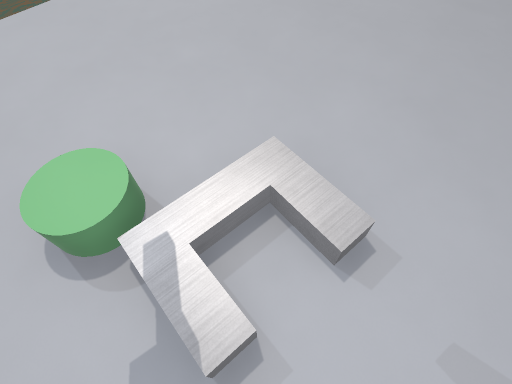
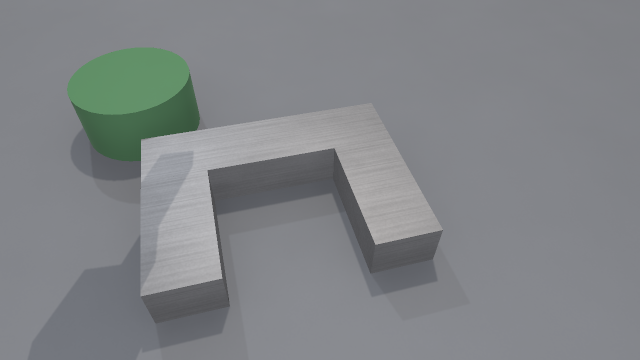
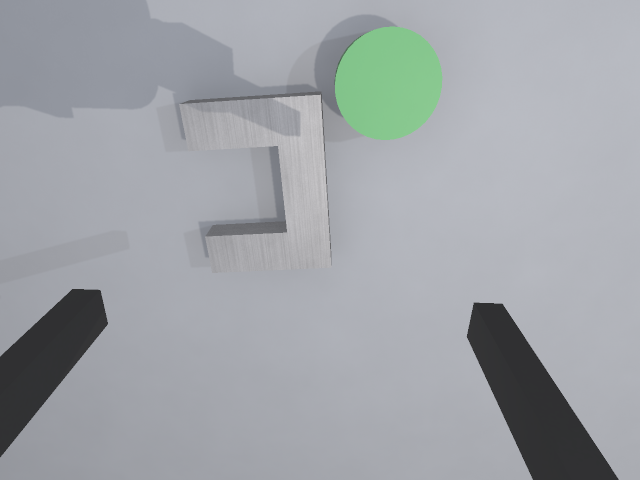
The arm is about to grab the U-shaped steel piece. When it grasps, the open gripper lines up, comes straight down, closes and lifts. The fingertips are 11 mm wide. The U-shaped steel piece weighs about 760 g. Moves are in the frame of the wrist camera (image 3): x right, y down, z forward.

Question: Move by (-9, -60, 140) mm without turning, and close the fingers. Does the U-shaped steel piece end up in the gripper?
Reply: Yes.

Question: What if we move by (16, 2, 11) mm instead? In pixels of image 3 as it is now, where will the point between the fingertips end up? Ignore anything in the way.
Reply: (342, 311)

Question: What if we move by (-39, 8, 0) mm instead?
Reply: (139, 340)
